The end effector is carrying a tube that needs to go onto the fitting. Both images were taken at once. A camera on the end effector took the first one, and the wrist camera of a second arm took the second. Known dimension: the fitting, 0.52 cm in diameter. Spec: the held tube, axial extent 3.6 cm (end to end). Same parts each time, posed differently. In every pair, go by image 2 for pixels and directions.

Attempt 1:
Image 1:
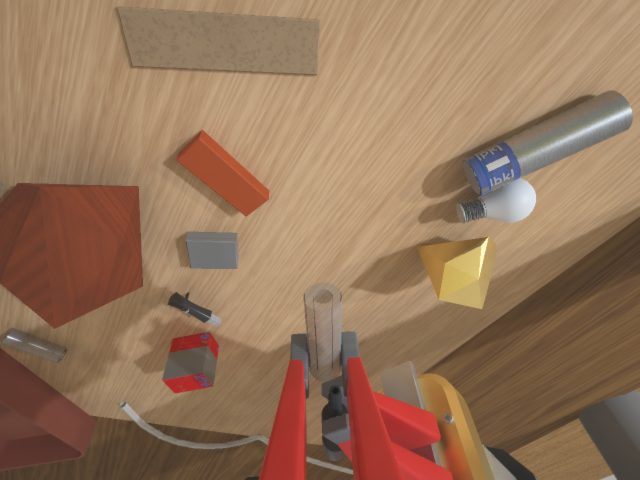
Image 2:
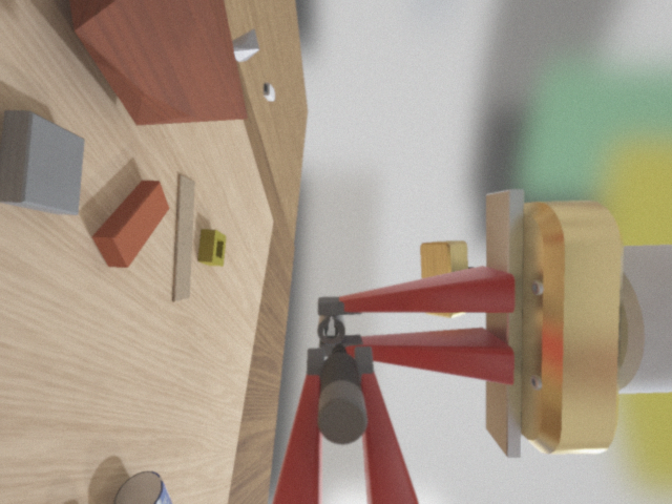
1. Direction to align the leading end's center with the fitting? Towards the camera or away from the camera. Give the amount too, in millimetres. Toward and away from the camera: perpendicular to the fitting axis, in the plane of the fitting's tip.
Away, 3.2 mm
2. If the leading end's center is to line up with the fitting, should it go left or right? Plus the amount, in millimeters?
Right, 2.8 mm
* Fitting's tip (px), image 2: (339, 348)

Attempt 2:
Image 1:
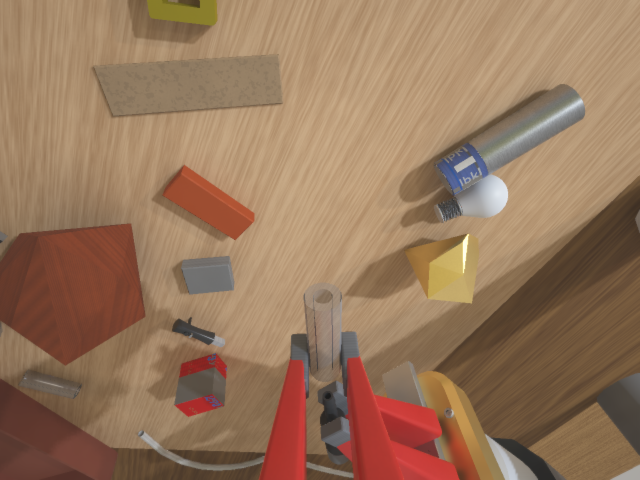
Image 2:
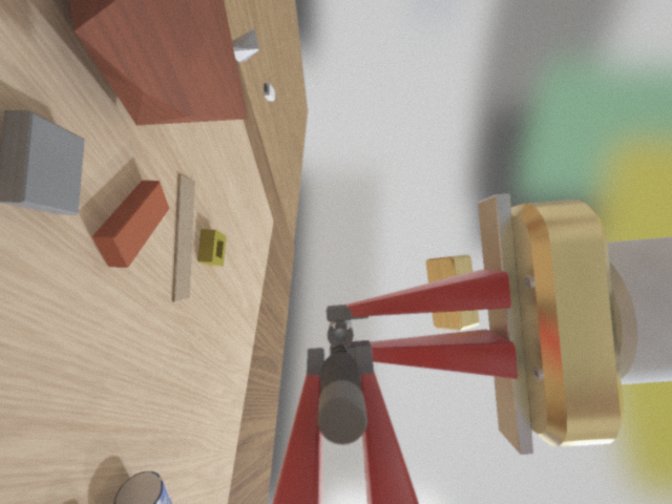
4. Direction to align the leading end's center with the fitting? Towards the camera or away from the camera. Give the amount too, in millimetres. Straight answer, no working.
Towards, 1.2 mm
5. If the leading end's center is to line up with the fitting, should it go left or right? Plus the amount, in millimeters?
Left, 0.7 mm
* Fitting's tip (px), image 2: (339, 348)
